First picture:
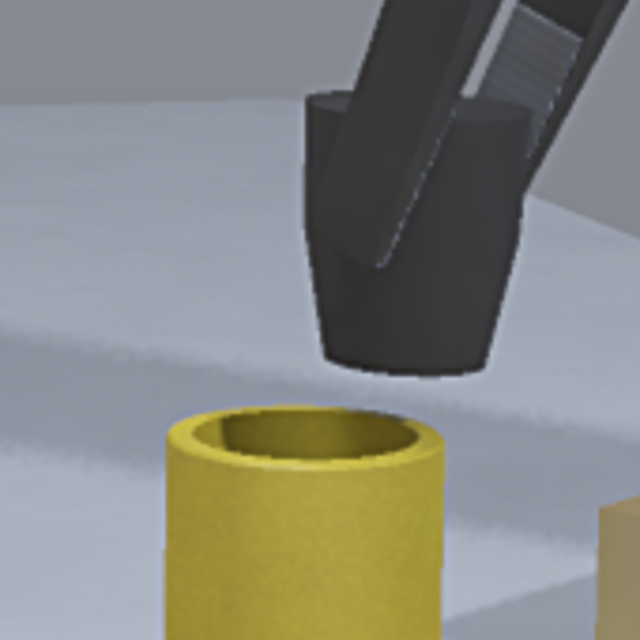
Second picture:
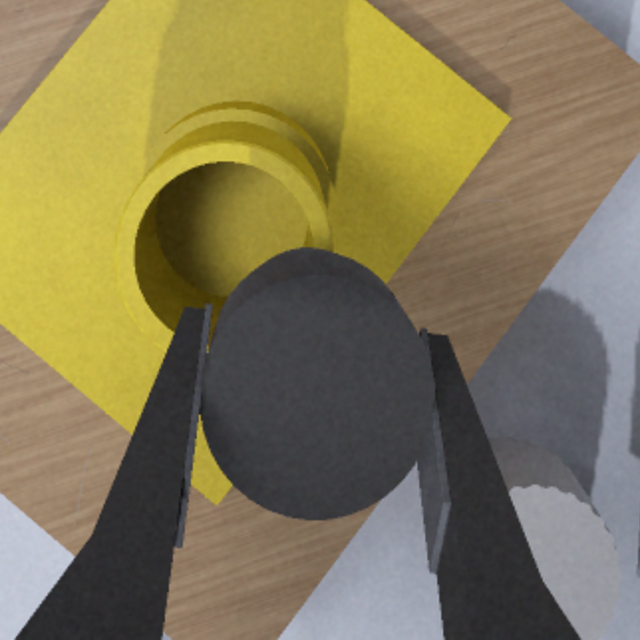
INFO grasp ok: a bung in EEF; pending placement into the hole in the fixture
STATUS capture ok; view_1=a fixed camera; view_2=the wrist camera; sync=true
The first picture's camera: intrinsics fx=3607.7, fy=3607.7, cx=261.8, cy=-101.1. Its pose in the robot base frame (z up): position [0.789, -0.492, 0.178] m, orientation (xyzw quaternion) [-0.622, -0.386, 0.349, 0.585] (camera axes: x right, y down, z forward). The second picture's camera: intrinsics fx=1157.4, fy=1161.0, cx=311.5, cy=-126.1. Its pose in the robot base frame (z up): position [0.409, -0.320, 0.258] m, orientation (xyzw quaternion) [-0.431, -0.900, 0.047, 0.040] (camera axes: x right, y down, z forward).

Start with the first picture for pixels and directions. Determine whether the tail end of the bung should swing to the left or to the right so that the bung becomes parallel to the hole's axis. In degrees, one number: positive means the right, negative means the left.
-2

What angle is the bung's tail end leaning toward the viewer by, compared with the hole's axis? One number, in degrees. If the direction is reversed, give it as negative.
0

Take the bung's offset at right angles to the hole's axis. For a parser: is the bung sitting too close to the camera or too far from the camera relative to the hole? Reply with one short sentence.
It is too far from the camera.

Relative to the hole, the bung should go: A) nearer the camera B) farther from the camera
A

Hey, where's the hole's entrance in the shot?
[306, 434]

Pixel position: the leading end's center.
[404, 360]

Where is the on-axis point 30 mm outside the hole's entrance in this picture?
[311, 167]

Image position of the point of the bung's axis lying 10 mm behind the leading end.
[409, 273]

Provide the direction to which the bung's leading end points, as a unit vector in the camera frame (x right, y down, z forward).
[-0.05, 1.00, 0.07]

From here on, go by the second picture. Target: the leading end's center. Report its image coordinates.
[306, 318]

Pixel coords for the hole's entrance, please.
[224, 253]

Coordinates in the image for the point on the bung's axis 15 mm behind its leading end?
[311, 354]

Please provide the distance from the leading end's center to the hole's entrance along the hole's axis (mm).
7.0 mm

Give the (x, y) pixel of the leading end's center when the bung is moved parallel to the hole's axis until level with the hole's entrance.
[304, 305]

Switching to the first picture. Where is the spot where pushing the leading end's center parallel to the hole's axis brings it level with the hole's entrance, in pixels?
[403, 421]
